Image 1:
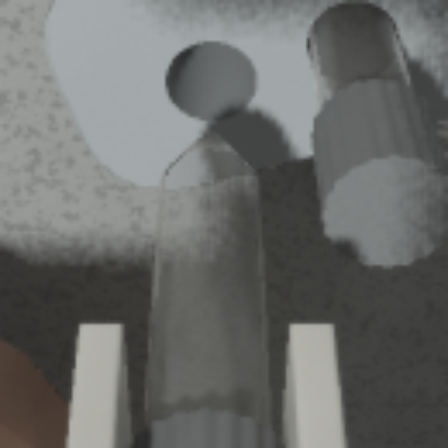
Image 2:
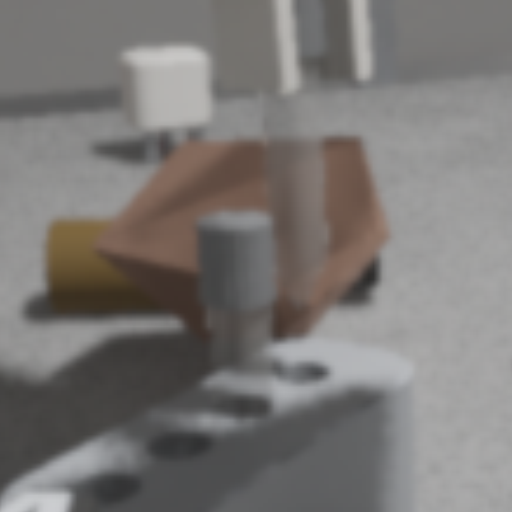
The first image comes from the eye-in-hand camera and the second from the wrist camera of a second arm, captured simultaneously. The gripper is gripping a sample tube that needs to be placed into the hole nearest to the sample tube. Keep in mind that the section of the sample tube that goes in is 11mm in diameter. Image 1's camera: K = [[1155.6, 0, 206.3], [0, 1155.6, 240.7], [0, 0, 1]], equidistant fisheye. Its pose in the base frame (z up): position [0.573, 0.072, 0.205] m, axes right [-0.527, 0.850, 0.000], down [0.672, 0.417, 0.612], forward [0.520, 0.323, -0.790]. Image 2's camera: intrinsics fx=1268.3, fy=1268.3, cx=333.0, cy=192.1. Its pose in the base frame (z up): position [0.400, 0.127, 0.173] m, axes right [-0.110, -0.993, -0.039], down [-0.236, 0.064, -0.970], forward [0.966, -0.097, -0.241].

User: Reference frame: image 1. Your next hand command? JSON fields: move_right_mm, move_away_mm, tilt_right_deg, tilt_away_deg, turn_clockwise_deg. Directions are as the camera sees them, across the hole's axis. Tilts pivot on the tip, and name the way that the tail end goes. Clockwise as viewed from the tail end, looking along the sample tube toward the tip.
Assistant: {"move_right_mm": 0.2, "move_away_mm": 0.0, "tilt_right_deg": 0, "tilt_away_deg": 0, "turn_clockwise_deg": 0}
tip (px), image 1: (209, 141)
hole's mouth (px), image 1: (211, 82)
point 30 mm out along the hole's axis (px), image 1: (212, 224)
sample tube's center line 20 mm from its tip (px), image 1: (208, 247)
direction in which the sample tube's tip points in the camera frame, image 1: [0.01, -0.61, 0.79]
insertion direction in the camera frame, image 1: [0.00, -0.61, 0.79]
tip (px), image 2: (300, 306)
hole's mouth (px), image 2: (302, 373)
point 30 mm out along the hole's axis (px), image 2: (295, 226)
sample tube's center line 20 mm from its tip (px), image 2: (295, 206)
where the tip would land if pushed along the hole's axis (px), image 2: (303, 372)
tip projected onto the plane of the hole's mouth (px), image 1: (209, 82)
